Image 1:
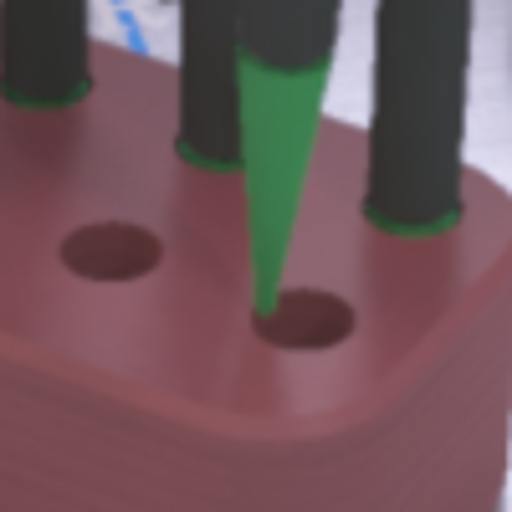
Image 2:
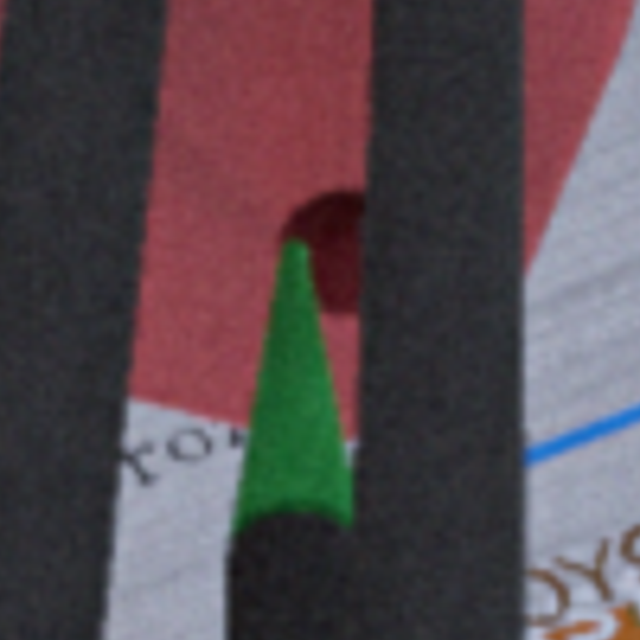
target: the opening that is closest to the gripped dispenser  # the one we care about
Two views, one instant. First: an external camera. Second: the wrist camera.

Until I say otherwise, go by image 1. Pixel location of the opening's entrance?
(303, 319)
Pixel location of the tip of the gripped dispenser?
(264, 309)
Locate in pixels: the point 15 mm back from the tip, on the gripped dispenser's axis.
(278, 139)
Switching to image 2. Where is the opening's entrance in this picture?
(349, 255)
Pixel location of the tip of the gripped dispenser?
(292, 251)
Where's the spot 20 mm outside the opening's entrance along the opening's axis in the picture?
(337, 518)
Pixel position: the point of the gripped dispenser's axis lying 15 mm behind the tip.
(295, 446)
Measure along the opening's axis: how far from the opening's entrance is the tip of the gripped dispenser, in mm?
0.2 mm
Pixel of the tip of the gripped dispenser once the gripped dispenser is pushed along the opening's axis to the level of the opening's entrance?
(292, 249)
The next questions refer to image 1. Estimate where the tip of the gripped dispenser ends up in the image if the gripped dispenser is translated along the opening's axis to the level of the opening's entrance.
(264, 311)
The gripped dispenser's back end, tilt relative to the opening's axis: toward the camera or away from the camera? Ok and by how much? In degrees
1° toward
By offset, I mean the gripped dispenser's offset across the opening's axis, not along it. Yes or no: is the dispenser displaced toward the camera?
No
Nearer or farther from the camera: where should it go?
nearer
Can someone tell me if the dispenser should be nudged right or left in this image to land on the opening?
It should be nudged right.
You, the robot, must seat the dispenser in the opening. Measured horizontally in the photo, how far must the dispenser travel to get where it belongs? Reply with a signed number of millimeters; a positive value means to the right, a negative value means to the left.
+3.0 mm
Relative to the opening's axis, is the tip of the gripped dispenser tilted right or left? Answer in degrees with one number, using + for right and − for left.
-3
